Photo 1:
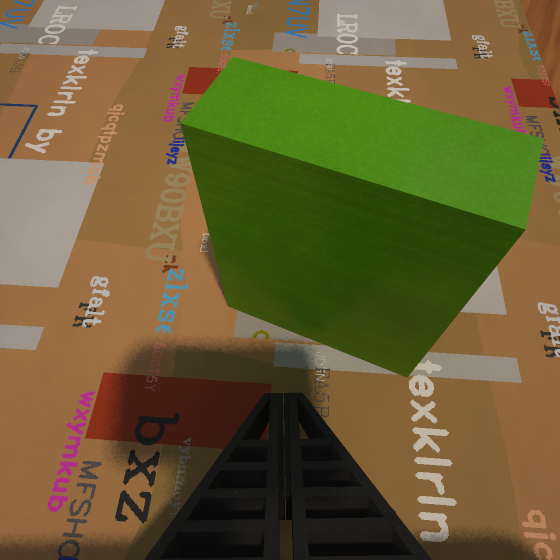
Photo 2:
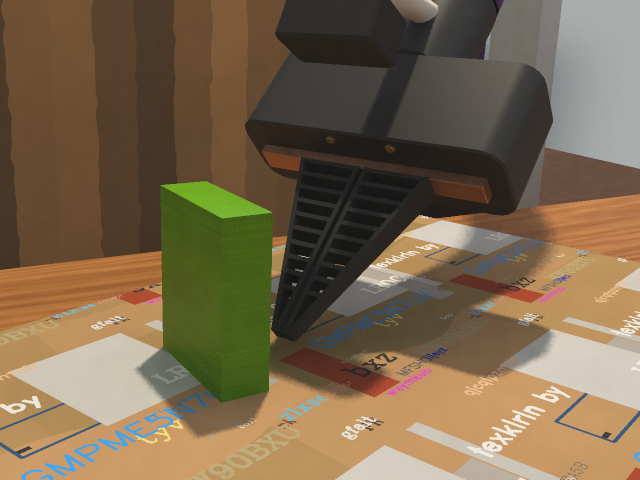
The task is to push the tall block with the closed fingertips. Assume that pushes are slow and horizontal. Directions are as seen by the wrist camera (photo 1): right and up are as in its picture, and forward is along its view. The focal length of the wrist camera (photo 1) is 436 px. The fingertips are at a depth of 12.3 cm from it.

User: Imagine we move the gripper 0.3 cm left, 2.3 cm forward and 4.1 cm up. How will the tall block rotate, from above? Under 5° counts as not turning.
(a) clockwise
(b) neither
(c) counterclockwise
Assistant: a

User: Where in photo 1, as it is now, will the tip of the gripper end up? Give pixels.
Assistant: (275, 261)

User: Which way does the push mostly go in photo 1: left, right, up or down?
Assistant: up

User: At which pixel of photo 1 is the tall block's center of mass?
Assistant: (337, 248)
